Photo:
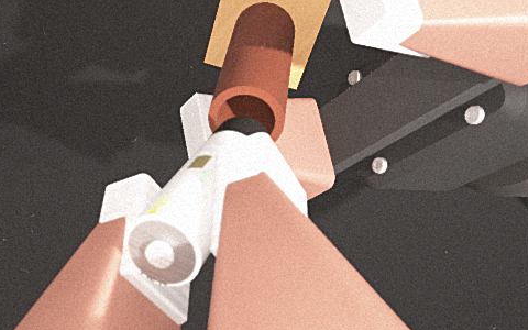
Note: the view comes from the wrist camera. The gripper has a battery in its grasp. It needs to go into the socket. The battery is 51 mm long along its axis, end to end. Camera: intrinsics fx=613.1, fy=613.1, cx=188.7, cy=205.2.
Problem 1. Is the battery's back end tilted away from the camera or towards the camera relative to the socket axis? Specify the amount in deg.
towards, 9 degrees
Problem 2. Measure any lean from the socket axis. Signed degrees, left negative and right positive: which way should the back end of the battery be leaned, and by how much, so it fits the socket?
+12°
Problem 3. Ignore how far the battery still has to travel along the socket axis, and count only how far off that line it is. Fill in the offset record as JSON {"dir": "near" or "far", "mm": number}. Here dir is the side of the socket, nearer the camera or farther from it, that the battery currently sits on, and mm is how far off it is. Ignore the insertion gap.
{"dir": "near", "mm": 1.8}
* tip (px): [243, 144]
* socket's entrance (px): [245, 120]
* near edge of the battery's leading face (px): [250, 116]
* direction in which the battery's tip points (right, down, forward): [0.35, -0.45, 0.82]
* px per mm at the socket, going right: 3.9
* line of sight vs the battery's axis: 28 degrees
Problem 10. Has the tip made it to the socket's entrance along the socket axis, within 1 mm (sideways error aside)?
no
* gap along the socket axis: 13.5 mm
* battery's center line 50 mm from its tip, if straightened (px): [211, 300]
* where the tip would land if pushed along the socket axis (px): [249, 114]
